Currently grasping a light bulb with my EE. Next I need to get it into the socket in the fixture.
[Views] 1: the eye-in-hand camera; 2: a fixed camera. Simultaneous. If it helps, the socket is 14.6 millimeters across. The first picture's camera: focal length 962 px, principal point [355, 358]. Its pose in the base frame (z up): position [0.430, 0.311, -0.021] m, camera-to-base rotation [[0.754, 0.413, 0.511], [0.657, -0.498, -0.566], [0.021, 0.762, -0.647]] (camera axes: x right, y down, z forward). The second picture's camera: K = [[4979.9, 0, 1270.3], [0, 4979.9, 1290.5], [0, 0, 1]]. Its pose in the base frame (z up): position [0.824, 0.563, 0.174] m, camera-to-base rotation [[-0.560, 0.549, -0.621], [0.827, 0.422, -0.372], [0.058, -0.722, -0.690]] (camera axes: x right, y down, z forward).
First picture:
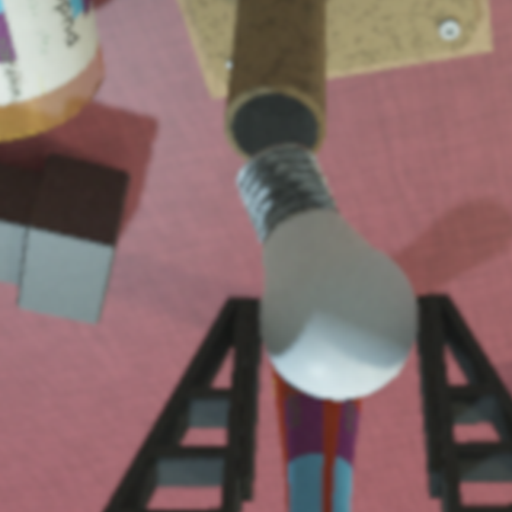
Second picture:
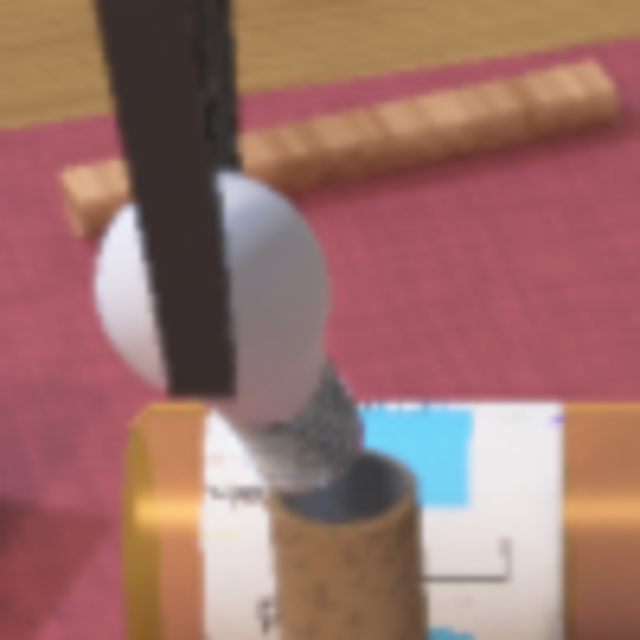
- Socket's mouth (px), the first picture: [275, 130]
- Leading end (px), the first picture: [275, 170]
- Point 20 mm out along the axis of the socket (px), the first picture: [270, 210]
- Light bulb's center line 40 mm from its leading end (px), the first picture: [364, 378]
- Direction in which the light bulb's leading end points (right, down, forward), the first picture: [-0.36, -0.85, 0.38]
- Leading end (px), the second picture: [306, 442]
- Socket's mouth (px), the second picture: [342, 486]
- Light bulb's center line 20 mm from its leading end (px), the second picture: [244, 339]
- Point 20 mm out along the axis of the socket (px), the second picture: [329, 334]
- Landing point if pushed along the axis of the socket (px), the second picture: [310, 487]
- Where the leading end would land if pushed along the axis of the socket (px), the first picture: [276, 147]
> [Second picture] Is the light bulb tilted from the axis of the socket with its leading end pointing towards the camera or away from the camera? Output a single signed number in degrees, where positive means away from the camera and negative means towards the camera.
20
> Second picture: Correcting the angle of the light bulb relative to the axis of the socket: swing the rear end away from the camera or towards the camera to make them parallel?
Away
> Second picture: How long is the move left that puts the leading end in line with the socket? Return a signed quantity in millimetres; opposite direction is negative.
-4
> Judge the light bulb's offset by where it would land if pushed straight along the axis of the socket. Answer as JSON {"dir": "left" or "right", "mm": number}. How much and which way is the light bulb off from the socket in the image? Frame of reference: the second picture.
{"dir": "left", "mm": 4}
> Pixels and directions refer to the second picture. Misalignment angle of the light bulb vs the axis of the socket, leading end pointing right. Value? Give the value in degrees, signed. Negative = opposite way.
16
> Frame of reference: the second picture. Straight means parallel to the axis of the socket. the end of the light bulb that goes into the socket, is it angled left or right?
right
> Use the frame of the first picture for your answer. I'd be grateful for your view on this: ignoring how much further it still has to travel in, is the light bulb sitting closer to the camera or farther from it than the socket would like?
farther
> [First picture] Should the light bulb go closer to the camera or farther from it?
Closer
